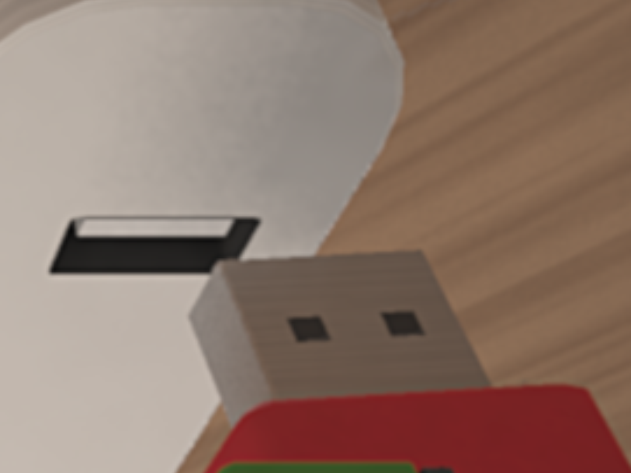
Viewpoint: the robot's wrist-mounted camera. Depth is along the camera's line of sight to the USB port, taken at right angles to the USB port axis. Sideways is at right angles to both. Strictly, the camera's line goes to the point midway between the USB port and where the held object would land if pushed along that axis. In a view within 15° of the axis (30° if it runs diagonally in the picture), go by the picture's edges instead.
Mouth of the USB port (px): (152, 246)
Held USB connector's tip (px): (301, 281)
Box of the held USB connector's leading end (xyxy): [184, 246, 423, 315]
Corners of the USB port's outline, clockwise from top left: (70, 217), (264, 217), (230, 275), (45, 275)
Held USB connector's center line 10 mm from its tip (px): (362, 414)
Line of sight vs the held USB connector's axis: 53 deg
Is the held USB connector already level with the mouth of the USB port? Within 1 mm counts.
No
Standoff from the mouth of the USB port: 9.6 mm
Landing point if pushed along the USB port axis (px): (261, 166)
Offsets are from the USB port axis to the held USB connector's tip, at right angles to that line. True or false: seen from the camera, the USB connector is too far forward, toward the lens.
True
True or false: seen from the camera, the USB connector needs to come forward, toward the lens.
False
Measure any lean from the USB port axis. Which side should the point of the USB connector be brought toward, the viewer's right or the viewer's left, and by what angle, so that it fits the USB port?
The viewer's right, 4°
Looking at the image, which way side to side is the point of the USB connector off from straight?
Left
